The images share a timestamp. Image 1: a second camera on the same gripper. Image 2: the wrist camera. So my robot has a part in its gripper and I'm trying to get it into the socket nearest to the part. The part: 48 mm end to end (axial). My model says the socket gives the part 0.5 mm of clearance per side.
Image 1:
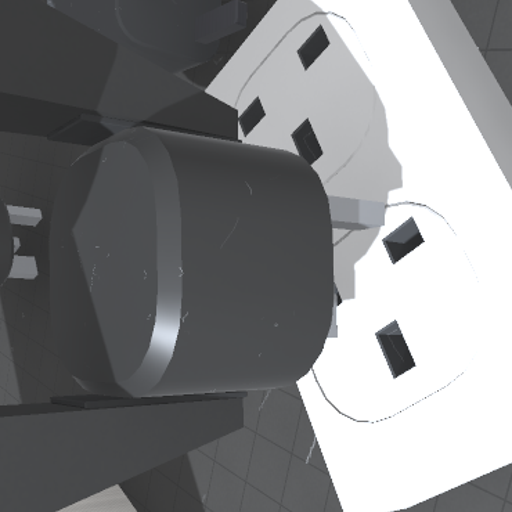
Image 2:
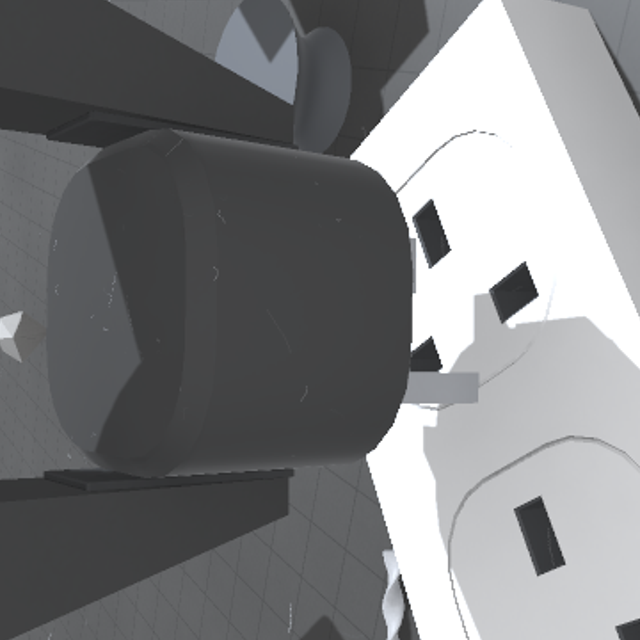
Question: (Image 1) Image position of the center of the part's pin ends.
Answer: [330, 276]
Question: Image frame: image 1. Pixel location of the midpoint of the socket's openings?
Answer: [379, 314]
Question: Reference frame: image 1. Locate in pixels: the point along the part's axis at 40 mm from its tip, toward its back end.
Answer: [142, 267]
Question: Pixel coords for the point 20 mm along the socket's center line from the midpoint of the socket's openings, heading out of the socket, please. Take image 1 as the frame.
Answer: [306, 310]
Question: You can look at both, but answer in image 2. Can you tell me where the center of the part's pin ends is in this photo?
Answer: [408, 319]
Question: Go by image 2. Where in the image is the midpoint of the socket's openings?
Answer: [445, 275]
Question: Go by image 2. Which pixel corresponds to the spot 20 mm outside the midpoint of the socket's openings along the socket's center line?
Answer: [338, 270]
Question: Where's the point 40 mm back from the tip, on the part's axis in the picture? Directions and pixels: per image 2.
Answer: [166, 308]
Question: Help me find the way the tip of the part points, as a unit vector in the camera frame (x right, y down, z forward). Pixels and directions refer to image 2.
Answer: [0.82, 0.00, 0.57]
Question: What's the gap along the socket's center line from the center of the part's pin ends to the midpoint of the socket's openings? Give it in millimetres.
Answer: 10.0 mm
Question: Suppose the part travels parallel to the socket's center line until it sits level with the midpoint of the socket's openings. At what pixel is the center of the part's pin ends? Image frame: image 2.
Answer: [460, 319]
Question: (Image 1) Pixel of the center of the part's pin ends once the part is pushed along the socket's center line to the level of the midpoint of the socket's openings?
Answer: [365, 279]
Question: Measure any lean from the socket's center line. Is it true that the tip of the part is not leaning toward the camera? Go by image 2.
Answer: Yes
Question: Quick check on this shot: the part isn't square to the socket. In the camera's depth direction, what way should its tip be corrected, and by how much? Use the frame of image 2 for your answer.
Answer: Toward the camera, 4°
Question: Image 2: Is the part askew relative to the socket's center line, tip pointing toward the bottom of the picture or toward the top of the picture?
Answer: Down
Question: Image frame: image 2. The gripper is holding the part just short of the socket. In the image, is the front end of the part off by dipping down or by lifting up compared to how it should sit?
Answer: down
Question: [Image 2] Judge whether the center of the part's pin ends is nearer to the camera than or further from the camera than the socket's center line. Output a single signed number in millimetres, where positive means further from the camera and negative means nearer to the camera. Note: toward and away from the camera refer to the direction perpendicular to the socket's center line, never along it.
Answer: -3.8
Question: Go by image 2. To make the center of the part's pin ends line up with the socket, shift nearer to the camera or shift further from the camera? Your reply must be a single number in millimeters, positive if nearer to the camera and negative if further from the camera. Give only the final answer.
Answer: -3.8
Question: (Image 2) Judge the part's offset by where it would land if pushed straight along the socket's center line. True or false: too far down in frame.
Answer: True
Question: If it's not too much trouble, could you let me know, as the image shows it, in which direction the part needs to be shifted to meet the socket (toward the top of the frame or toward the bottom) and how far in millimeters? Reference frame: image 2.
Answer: Toward the top of the frame, 6.7 mm
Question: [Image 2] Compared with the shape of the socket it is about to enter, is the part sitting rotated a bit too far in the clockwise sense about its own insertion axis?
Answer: Yes
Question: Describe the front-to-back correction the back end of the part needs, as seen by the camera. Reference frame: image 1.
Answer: Leaning toward the camera
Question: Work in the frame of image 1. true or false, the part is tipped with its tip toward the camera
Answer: true
